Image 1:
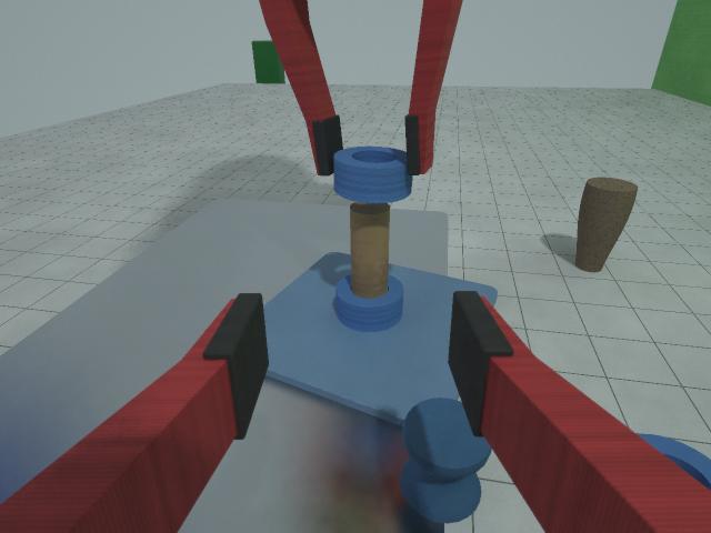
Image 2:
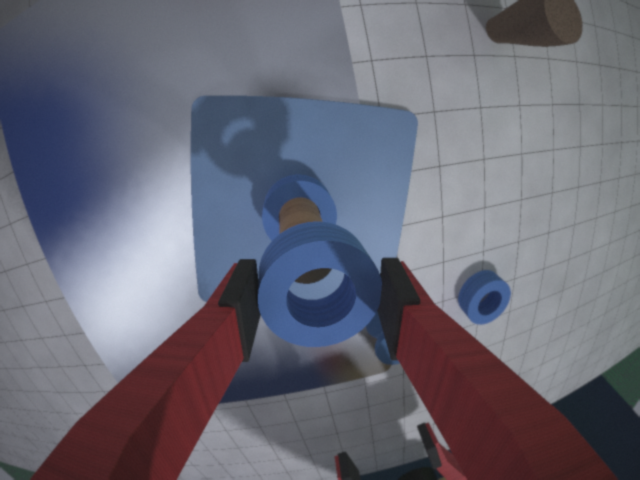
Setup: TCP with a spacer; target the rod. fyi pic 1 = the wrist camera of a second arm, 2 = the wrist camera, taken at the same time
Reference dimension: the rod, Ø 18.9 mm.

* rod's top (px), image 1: (369, 206)
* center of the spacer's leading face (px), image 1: (372, 189)
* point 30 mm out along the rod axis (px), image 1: (370, 141)
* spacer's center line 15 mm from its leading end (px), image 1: (374, 156)
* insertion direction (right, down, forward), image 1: [0.01, 0.87, 0.49]
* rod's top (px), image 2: (307, 260)
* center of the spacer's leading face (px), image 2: (314, 273)
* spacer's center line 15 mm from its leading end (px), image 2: (321, 299)
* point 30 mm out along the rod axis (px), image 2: (316, 310)
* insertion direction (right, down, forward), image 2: [-0.11, -0.38, 0.92]
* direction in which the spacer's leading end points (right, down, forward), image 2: [-0.15, -0.38, 0.91]
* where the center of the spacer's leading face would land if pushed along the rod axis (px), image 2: (311, 261)
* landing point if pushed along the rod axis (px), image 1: (372, 207)
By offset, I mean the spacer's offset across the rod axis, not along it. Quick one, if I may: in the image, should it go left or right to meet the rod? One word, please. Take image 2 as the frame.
left
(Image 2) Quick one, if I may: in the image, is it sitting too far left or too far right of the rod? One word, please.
right
